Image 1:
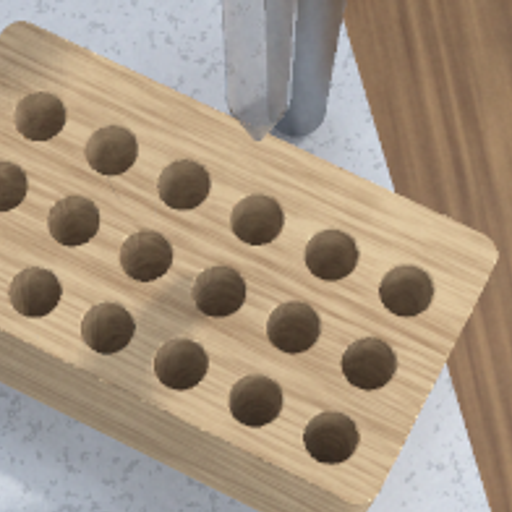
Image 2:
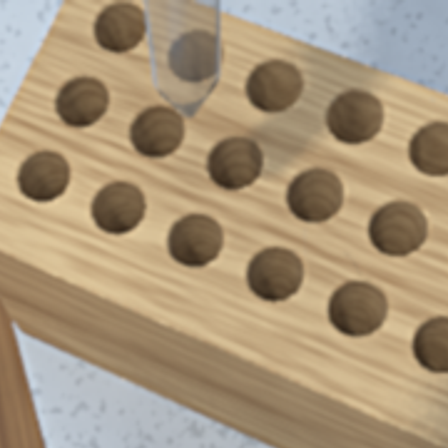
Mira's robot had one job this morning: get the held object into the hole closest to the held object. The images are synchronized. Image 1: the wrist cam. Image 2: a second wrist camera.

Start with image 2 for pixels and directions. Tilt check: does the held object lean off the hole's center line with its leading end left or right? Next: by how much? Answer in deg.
0 degrees
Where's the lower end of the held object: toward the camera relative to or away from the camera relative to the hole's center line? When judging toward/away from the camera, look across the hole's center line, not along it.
Away
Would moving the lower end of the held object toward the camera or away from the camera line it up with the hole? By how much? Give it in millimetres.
Toward, 6 mm
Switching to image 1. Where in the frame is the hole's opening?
(256, 218)
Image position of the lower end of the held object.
(258, 134)
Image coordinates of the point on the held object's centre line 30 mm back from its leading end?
(259, 20)
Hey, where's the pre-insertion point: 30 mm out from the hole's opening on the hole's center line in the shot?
(257, 144)
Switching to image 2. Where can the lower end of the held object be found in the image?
(188, 110)
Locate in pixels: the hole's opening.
(195, 239)
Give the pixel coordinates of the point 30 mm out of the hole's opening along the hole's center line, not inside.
(191, 170)
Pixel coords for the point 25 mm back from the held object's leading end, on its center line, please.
(183, 17)
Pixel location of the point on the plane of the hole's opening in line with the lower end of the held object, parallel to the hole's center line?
(195, 217)
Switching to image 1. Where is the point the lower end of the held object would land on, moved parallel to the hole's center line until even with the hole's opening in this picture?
(257, 239)
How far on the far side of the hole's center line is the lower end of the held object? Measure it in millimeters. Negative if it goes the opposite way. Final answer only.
-6
